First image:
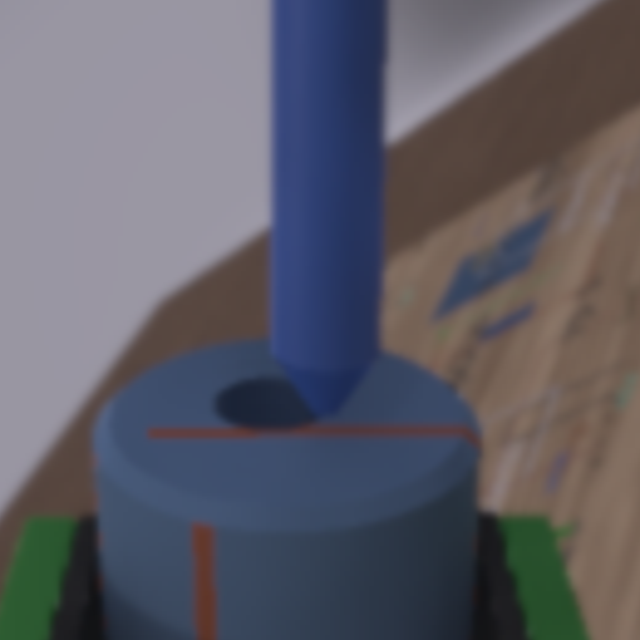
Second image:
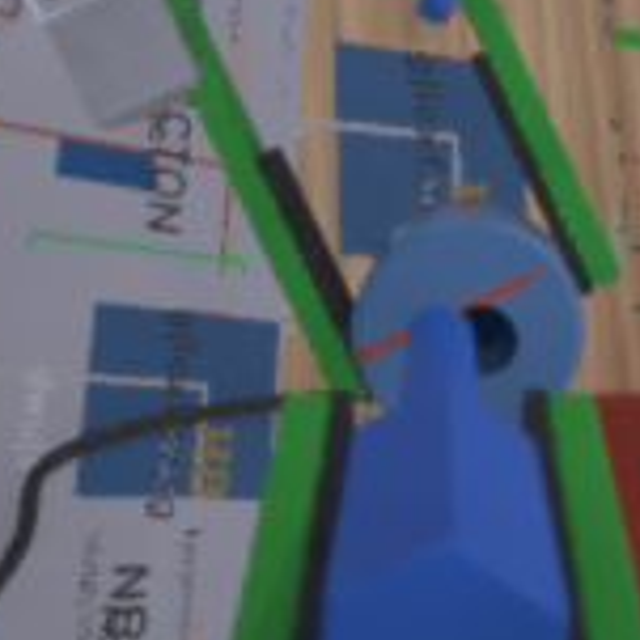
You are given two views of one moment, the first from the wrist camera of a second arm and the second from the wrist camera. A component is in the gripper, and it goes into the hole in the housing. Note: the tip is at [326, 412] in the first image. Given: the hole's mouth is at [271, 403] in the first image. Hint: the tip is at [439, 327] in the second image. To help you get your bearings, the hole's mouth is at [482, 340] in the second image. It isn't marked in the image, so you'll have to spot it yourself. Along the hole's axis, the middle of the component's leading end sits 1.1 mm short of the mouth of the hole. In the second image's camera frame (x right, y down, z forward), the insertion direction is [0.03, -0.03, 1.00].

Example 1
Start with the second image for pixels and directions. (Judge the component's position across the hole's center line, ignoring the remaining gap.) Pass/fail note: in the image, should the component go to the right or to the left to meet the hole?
To the right

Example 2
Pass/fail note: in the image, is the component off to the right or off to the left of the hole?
Off to the left

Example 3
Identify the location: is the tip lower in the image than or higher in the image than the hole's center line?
higher

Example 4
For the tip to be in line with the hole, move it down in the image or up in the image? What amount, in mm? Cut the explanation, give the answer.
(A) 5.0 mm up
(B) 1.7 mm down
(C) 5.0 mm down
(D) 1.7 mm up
B

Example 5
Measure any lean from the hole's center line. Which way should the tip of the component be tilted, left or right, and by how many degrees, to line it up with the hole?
Right, 2 degrees

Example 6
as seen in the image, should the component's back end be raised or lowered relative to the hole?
it should be raised.

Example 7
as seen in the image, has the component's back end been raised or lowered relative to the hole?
it's been lowered.
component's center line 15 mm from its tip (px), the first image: [328, 196]
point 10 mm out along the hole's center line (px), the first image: [270, 270]
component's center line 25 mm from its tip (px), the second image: [439, 401]
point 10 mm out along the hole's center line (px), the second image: [482, 359]
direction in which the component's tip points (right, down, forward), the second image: [-0.01, -0.11, 0.99]
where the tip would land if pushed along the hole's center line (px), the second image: [439, 325]
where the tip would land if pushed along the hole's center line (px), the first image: [325, 427]
